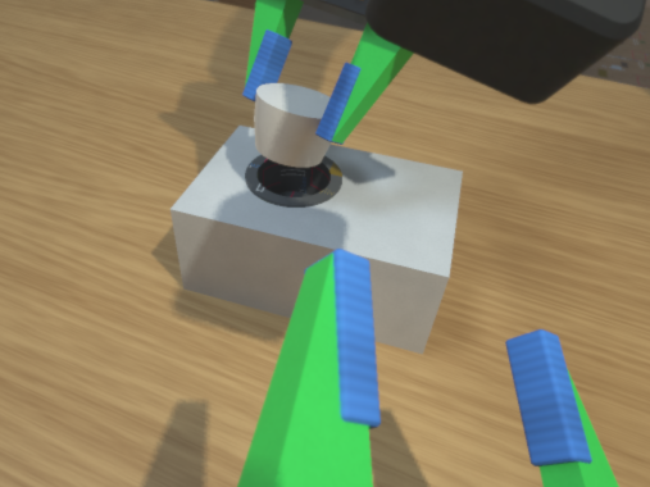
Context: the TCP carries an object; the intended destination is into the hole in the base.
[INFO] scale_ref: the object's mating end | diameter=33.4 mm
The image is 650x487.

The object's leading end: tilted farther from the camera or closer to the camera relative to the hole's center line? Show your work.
Leading end at [288, 151]
20 mm back along its center line: [299, 105]
If it were straight, that would be at [290, 107]
The difference has a component of 3.6 px farther from the camera
At about 1.21 px/mm, that's 3.6 / 1.21 = 3.0 mm
Its upper end leans asin(3.0 / 20) = 9° that way, so its leading end points closer to the camera
=> closer
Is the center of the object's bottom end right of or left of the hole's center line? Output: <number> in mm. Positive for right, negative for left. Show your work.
Leading end at [288, 151], hole at [294, 174]
Gap along the axis ≈ 17.5 mm
Pushed straight in, it lands at [287, 184]
Its miss has a component of 5.8 px left
Scale that way ≈ 2.24 px/mm
Offset = 5.8 / 2.24 = 2.6 mm
=> -2.6
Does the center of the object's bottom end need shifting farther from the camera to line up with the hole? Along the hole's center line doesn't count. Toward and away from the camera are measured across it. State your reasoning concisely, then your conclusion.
Leading end at [288, 151], hole at [294, 174]
Gap along the axis ≈ 17.5 mm
Pushed straight in, it lands at [287, 184]
Its miss has a component of 10.6 px closer to the camera
Scale that way ≈ 1.31 px/mm
Offset = 10.6 / 1.31 = 8.1 mm
=> yes
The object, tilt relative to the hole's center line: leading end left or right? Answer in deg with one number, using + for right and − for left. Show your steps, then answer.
Leading end at [288, 151]
20 mm back along its center line: [299, 105]
If it were straight, that would be at [290, 107]
The difference has a component of 9.1 px right
At about 2.54 px/mm, that's 9.1 / 2.54 = 3.6 mm
Its upper end leans asin(3.6 / 20) = 10° that way, so its leading end points left
=> -10
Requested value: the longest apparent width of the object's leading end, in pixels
68 px
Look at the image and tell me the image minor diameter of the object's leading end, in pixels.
27 px
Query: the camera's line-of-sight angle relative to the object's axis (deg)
66°
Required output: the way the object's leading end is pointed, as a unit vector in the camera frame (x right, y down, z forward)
[-0.23, 0.82, 0.53]
